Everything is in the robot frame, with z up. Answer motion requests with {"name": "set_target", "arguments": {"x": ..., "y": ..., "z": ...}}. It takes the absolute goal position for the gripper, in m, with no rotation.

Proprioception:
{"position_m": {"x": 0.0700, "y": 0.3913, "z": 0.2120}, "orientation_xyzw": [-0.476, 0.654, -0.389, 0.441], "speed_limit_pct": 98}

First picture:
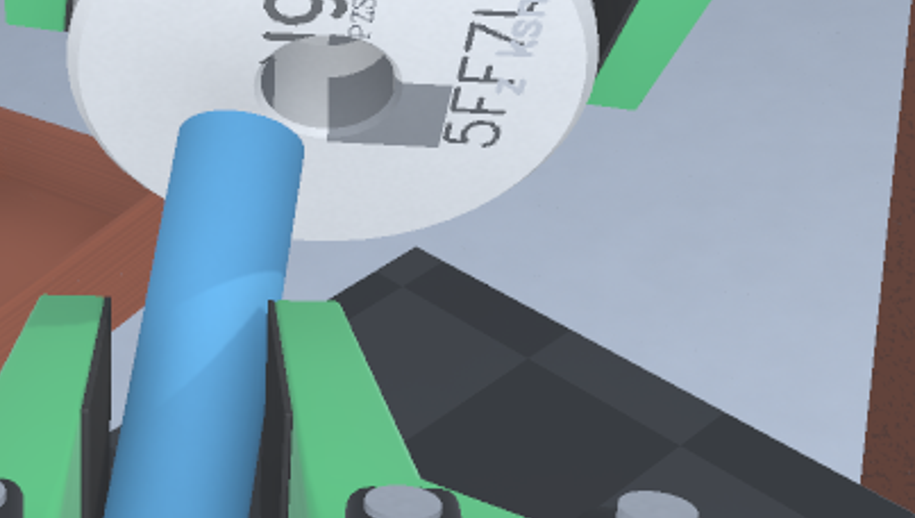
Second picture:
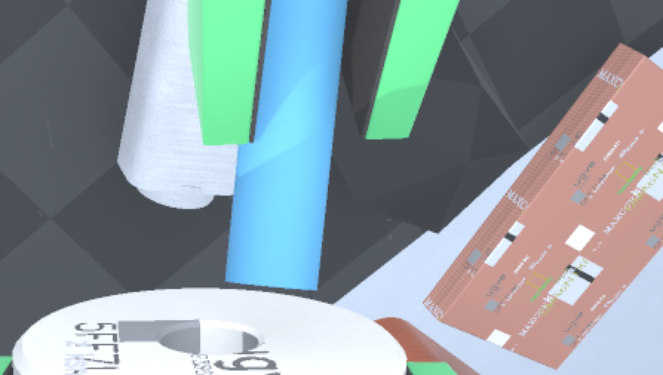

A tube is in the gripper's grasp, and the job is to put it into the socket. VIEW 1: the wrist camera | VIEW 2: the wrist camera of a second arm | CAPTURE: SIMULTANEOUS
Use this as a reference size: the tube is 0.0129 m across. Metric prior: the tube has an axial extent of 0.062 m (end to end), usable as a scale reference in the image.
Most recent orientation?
[-0.476, 0.654, -0.389, 0.441]
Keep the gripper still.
{"name": "set_target", "arguments": {"x": 0.0700, "y": 0.3913, "z": 0.2120}}
